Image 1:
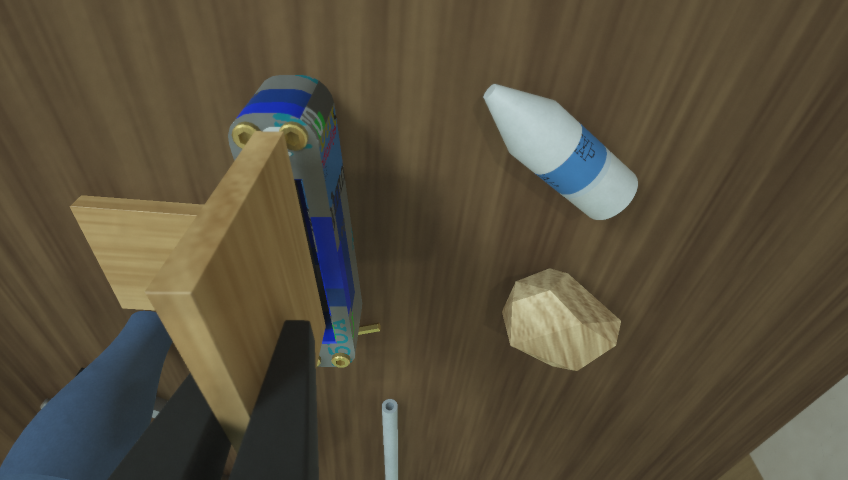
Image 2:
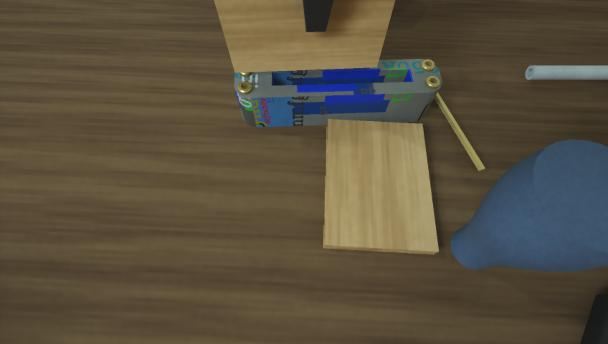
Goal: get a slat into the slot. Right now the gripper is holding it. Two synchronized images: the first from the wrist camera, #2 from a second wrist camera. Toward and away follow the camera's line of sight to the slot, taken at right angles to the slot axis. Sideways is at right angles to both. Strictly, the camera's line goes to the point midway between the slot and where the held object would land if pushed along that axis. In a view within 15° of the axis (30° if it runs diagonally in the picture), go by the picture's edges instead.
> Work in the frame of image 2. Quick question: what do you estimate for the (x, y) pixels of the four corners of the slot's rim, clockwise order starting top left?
[272, 72], [409, 68], [412, 80], [272, 84]

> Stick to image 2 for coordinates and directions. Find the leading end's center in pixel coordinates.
[305, 65]

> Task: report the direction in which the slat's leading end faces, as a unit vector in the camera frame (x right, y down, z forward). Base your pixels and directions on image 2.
[0.01, 0.43, 0.90]

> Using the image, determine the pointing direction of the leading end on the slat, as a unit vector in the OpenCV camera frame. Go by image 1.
[0.00, -0.63, 0.78]

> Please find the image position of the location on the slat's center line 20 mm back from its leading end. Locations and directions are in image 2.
[305, 29]

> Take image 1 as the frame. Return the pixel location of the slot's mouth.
[307, 275]

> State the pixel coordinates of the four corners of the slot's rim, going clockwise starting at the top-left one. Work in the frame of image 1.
[269, 181], [300, 181], [335, 342], [313, 342]

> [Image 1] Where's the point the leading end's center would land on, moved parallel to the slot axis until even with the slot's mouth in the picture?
[302, 229]

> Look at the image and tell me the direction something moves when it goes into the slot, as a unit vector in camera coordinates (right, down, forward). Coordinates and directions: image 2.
[-0.01, 0.43, 0.90]

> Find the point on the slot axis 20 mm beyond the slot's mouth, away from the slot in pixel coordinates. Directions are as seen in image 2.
[347, 43]

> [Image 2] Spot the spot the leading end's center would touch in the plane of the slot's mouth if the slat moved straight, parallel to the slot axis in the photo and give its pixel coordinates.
[305, 75]

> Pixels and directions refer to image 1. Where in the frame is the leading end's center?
[296, 245]

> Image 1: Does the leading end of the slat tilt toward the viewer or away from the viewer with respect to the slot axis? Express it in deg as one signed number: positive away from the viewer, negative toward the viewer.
1

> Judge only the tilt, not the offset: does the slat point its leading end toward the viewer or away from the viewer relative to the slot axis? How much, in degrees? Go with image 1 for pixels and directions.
Away, 1 deg

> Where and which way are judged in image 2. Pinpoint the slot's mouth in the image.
[342, 76]

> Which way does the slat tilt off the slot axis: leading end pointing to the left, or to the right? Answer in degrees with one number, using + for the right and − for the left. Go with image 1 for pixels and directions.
1

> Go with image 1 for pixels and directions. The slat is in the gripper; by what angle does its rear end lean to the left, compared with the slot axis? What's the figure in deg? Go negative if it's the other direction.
1

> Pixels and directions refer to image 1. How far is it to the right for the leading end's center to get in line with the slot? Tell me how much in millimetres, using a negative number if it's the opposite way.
5.4

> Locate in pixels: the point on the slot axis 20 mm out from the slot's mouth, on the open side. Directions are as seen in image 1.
[293, 327]

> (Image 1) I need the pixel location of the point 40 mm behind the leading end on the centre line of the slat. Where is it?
[250, 375]

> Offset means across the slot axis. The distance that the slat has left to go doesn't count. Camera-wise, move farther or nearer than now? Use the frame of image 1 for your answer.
Farther
